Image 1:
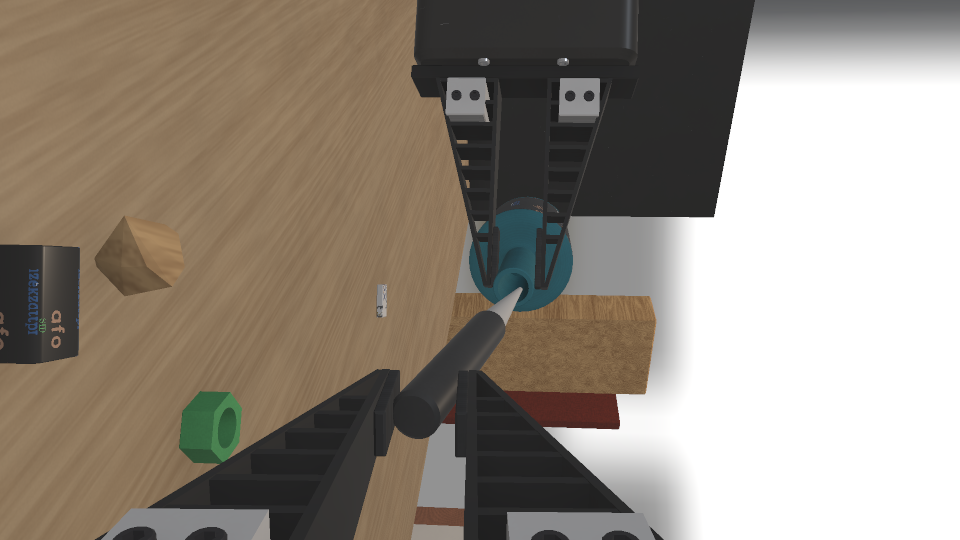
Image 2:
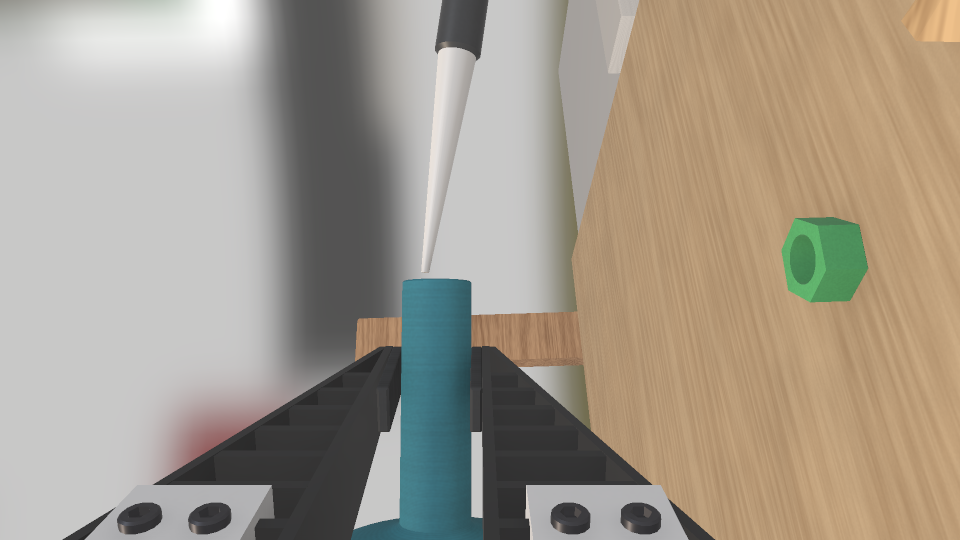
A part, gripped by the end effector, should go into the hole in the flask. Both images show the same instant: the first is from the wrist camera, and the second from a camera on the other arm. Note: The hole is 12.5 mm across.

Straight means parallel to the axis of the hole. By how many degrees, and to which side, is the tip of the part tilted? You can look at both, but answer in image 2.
7.9° to the left

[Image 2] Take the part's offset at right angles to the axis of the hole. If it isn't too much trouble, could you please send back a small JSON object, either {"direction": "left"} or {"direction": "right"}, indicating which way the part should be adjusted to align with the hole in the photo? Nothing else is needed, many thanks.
{"direction": "right"}
